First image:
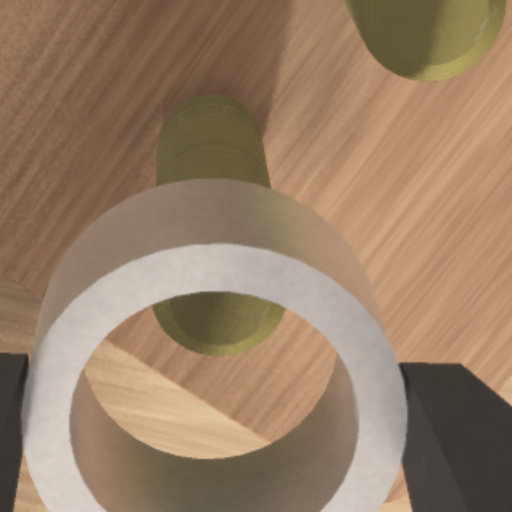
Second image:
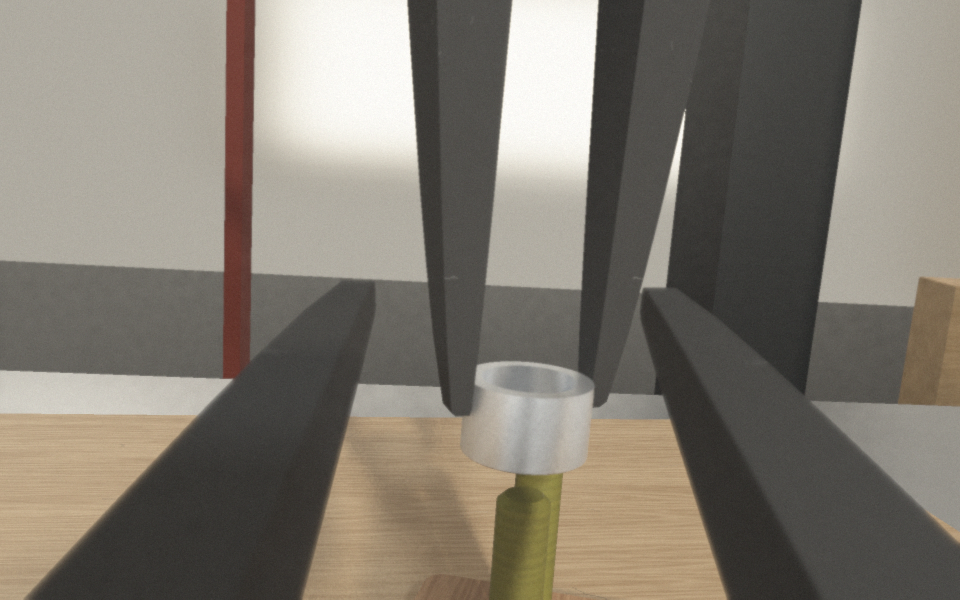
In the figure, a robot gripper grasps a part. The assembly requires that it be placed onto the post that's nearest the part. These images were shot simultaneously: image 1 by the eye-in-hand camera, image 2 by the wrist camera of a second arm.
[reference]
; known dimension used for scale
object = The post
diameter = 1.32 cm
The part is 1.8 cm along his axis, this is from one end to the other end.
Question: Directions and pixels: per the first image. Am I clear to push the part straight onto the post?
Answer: Yes. It's lined up and straight, so push it straight on.
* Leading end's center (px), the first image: [209, 343]
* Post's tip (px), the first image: [219, 299]
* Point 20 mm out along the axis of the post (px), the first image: [225, 382]
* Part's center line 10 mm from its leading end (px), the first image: [211, 388]
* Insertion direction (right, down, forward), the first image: [0.01, -0.40, 0.92]
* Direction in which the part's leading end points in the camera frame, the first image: [0.01, -0.40, 0.92]
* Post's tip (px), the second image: [524, 494]
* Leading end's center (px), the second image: [523, 450]
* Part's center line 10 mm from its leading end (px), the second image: [526, 410]
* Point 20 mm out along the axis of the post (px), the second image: [530, 414]
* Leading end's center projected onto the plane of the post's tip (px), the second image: [519, 494]
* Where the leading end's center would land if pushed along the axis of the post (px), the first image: [207, 298]
